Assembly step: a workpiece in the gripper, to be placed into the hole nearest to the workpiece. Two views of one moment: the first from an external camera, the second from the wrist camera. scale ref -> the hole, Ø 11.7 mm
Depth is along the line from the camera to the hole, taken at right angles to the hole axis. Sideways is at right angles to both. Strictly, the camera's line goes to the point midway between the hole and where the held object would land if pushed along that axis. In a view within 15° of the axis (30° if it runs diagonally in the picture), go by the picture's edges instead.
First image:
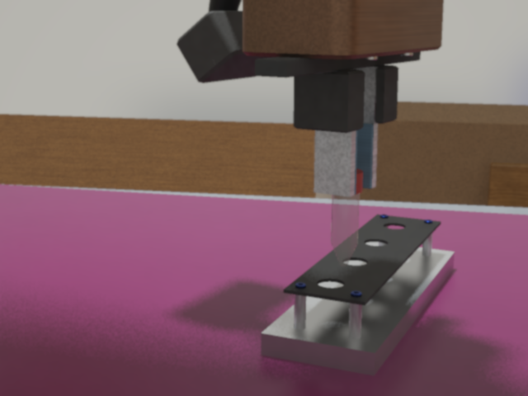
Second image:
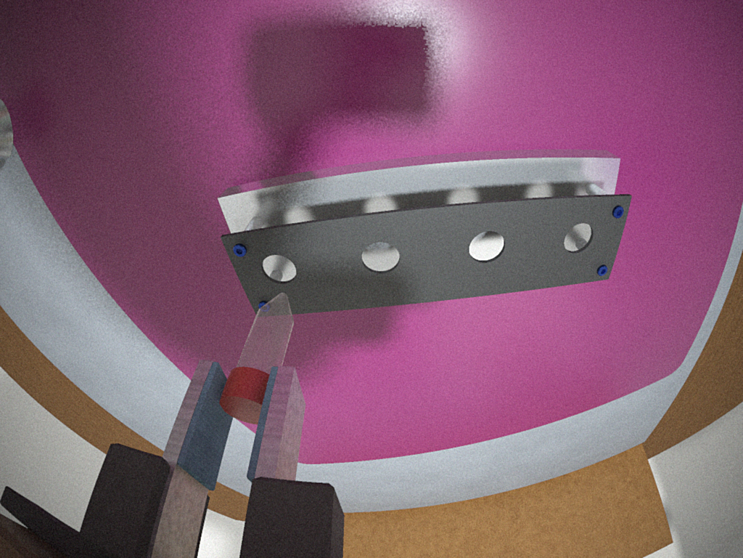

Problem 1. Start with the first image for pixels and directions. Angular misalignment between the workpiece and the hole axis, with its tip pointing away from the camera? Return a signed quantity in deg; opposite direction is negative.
1
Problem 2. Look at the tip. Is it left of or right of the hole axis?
Right
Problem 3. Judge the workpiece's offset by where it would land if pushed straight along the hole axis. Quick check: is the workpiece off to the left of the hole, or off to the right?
It's off to the right.
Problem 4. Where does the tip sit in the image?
(343, 265)
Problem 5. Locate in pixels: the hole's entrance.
(330, 283)
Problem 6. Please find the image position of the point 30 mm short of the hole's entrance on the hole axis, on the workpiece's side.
(332, 214)
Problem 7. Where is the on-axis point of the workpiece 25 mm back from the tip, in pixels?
(345, 208)
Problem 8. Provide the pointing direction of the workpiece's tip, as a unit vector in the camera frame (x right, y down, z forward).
[-0.01, 0.97, 0.25]
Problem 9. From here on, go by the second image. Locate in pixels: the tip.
(283, 296)
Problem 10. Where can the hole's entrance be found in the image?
(278, 270)
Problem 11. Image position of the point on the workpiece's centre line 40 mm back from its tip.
(247, 408)
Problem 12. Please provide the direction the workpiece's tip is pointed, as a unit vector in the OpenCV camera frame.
[0.03, -0.61, 0.79]
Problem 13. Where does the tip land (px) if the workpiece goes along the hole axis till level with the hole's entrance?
(288, 280)
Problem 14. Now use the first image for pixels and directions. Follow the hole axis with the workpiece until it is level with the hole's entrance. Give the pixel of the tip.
(342, 283)
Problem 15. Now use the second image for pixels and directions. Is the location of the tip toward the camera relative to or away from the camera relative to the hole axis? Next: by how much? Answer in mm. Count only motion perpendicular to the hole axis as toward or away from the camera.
Away, 2.8 mm
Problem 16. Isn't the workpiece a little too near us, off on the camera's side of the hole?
No
